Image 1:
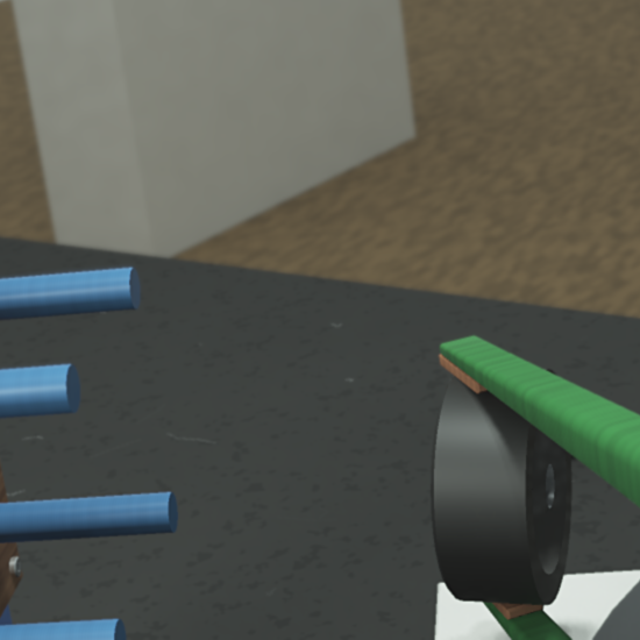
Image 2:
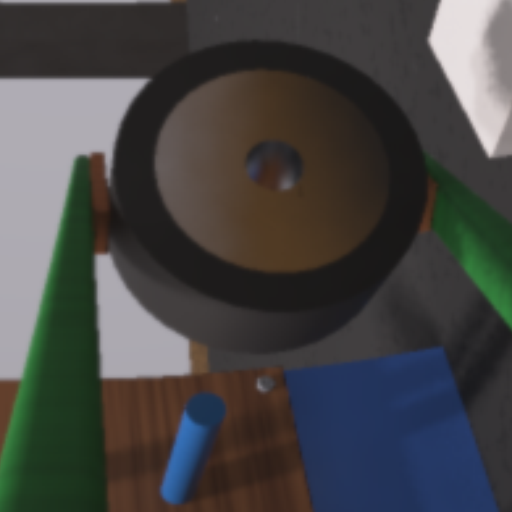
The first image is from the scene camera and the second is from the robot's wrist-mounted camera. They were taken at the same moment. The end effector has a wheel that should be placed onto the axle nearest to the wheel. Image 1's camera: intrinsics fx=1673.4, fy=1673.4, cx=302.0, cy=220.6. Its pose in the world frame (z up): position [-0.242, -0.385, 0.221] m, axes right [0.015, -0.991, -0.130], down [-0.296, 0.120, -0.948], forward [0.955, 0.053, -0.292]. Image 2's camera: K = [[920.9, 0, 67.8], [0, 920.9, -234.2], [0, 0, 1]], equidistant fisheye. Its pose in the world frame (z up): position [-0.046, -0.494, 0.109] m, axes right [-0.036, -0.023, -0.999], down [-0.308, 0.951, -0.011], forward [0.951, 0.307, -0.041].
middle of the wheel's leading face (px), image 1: [459, 483]
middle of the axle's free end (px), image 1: [173, 512]
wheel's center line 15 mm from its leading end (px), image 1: [537, 485]
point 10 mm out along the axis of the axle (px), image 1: [223, 509]
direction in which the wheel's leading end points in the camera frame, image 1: [-0.94, 0.03, 0.34]
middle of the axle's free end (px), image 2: [206, 409]
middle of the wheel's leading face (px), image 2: [251, 221]
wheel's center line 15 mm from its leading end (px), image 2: [271, 173]
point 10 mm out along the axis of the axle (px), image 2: [213, 386]
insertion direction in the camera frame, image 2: [-0.03, 0.91, 0.40]
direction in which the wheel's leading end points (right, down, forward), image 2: [-0.03, 0.82, 0.58]
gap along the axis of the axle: 55.7 mm
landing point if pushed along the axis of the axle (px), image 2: [203, 389]
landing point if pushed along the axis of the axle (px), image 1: [177, 501]

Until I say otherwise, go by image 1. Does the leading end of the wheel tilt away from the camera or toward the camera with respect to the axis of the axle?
away

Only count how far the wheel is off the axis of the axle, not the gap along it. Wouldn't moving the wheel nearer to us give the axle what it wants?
Yes

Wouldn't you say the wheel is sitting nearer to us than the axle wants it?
No

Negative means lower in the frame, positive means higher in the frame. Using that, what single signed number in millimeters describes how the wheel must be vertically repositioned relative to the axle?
-2.0 mm

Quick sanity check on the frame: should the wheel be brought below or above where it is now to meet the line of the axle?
Below
